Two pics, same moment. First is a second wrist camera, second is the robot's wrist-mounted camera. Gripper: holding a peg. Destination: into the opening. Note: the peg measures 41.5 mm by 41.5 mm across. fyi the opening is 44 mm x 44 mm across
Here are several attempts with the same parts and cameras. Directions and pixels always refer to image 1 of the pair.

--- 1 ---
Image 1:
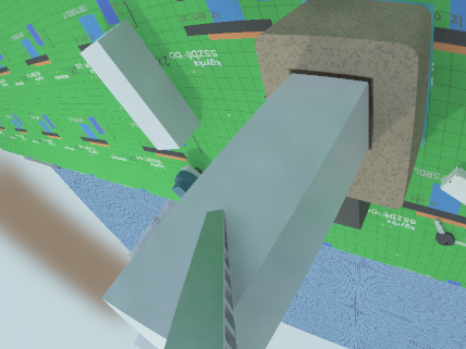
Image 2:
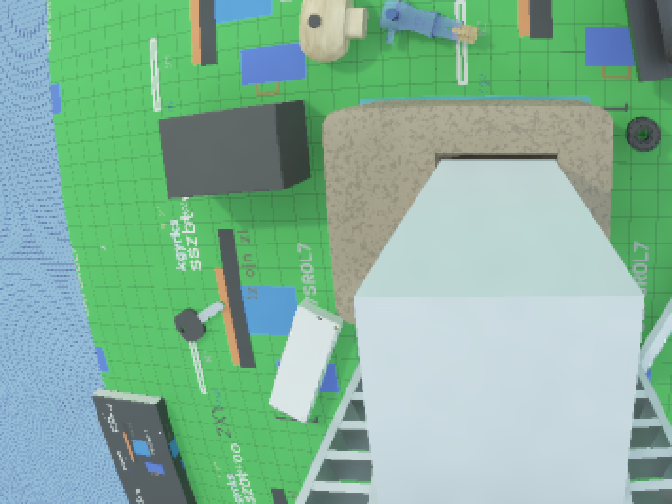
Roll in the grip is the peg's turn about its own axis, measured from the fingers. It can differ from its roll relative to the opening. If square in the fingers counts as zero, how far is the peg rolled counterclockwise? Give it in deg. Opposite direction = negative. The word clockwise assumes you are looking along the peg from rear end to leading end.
0
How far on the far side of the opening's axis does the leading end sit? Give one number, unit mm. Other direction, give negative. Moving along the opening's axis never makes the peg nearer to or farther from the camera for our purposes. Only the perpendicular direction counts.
0.0
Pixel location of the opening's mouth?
(332, 109)
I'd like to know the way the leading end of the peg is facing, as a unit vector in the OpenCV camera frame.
[0.51, -0.73, 0.47]

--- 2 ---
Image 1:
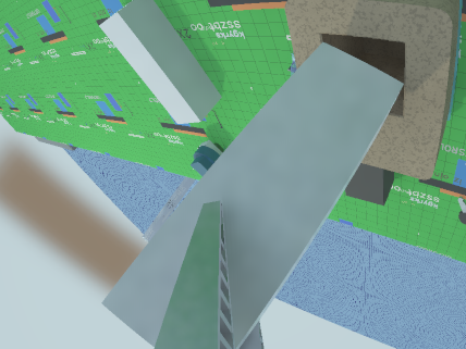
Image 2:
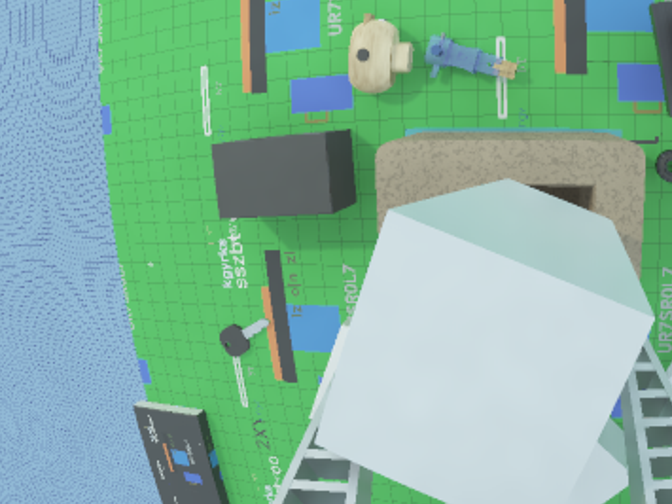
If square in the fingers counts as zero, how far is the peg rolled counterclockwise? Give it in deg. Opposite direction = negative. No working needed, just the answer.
-21
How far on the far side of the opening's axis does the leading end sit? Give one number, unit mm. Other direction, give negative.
+0.2
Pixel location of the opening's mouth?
(363, 75)
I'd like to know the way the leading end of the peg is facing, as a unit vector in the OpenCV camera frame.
[0.57, -0.76, 0.29]
